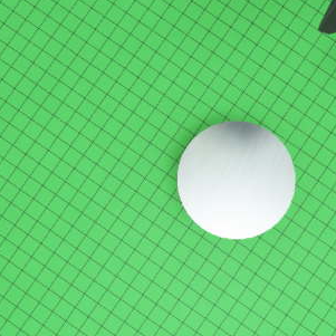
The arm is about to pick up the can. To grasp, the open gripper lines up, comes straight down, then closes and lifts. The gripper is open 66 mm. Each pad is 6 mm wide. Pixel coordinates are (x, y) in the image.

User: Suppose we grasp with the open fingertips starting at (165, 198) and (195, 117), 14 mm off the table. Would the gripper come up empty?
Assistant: Yes.
